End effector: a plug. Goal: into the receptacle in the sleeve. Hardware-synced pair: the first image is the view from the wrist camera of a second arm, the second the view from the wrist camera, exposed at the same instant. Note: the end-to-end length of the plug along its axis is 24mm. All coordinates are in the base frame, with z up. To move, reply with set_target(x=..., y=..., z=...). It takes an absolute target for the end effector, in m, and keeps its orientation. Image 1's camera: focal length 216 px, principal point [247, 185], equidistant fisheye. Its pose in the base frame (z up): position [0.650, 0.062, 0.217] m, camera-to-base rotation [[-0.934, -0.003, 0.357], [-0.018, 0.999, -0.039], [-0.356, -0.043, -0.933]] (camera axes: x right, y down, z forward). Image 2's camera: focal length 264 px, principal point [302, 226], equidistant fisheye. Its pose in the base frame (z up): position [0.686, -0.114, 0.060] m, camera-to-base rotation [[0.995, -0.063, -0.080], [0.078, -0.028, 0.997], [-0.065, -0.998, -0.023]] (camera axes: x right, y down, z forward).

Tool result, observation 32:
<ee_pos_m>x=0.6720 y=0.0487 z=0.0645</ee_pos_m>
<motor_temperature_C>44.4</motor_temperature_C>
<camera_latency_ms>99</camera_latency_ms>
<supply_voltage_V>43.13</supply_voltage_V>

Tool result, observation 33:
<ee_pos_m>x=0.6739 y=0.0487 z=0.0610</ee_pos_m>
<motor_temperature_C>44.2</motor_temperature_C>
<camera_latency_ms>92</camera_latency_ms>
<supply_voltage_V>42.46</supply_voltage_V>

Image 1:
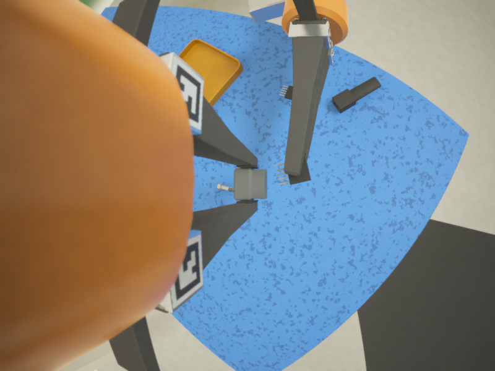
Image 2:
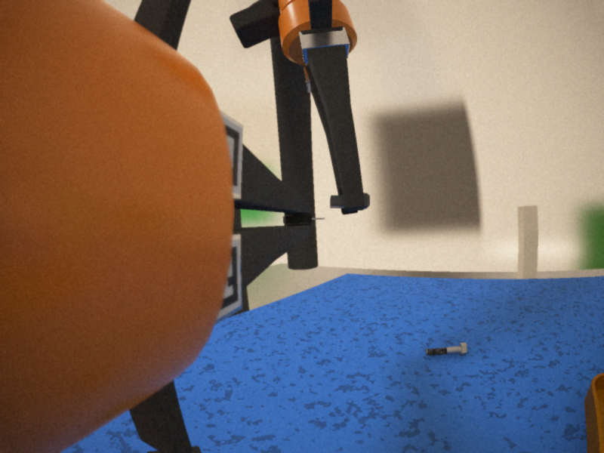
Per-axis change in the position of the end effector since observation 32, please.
x=0.0019 y=0.0000 z=-0.0035
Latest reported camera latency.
92 ms
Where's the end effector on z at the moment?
0.0610
